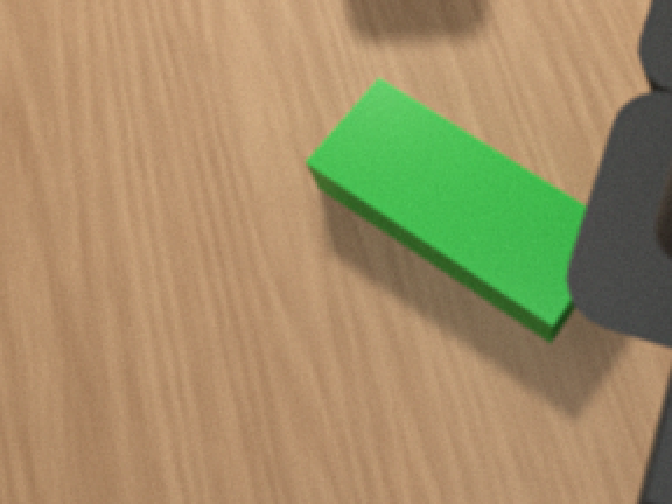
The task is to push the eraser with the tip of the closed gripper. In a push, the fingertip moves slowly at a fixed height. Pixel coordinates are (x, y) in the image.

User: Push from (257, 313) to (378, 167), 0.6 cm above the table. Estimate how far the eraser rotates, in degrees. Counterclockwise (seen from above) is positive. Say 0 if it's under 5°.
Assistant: -30

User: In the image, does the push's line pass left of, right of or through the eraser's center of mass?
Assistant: Left of it

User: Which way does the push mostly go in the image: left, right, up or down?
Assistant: up
